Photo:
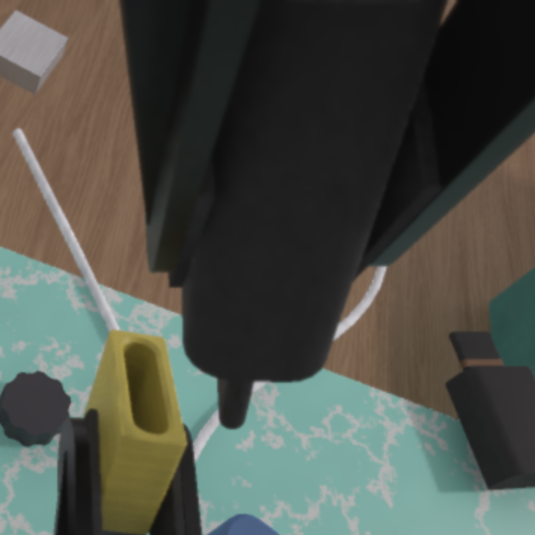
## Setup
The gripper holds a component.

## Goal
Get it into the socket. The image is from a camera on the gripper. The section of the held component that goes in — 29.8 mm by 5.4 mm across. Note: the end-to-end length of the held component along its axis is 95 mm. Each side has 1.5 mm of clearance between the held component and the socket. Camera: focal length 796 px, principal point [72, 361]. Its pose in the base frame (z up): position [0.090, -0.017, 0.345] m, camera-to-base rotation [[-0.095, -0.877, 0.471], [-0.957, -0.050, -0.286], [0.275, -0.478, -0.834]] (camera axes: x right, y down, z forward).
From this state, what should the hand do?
Tilt the component's back end 9 degrees right and 15 degrees away from the camera, pivoting on its tip. Roll it 5 degrees counterclockwise, as seen from its back end. Shift the component 0.0167 m left and 0.0020 m away from the camera. Then guide it straight in.

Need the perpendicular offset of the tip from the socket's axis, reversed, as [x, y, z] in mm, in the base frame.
[9.6, 13.3, -3.8]

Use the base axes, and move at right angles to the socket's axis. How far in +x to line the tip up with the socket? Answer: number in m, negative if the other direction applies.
0.0096

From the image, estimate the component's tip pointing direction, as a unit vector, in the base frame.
[-0.21, -0.27, -0.94]

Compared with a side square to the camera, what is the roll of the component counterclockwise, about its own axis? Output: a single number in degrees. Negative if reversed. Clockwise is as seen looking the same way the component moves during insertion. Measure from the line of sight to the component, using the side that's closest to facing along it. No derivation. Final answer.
11

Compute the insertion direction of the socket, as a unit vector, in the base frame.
[-0.36, 0.00, -0.93]

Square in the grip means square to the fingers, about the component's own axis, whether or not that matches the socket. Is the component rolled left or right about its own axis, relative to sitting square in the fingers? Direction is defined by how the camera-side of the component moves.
left
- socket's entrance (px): [145, 382]
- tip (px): [228, 377]
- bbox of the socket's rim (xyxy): [124, 339, 169, 430]
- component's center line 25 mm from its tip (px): [244, 296]
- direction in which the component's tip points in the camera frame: [0.02, 0.65, 0.76]
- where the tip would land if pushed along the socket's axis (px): [211, 414]
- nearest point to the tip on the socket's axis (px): [159, 344]
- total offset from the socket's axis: 0.0168 m
